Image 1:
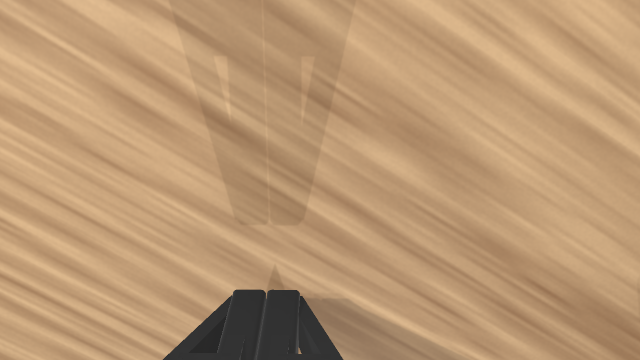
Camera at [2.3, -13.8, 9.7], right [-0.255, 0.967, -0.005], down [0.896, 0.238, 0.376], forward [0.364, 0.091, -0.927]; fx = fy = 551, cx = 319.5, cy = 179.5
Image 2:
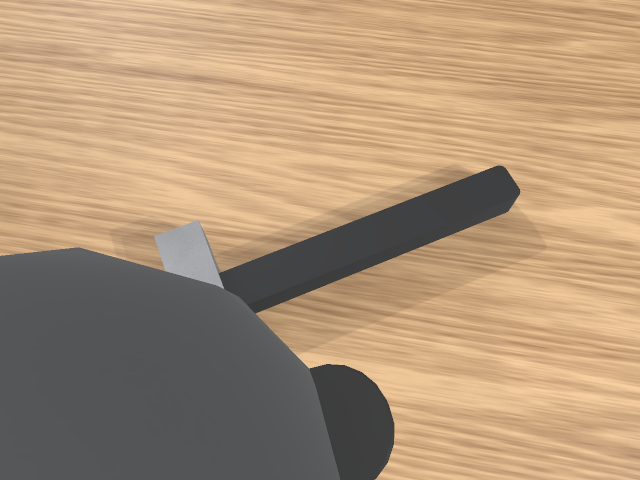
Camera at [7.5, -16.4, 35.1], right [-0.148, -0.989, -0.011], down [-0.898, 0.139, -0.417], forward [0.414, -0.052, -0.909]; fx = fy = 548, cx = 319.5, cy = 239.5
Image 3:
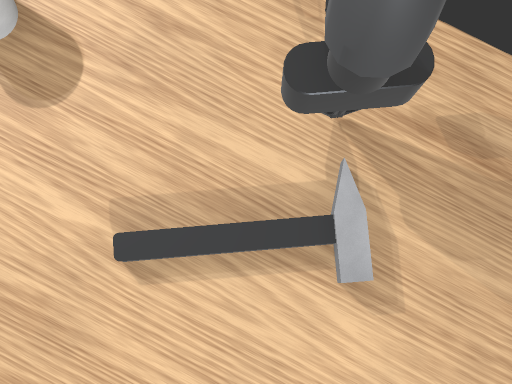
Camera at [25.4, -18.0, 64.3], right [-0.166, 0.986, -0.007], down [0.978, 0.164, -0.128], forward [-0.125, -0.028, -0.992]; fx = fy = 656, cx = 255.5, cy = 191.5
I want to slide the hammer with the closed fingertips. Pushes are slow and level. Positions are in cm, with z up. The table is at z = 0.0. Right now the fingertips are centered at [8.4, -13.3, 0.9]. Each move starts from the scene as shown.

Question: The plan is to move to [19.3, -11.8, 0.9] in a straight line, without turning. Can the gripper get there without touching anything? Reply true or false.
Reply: false

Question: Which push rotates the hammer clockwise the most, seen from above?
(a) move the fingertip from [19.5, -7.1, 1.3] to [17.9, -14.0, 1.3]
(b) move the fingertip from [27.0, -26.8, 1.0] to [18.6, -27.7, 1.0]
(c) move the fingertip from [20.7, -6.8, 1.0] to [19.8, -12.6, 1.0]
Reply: (b)

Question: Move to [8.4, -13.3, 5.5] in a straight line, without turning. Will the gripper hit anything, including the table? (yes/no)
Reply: no
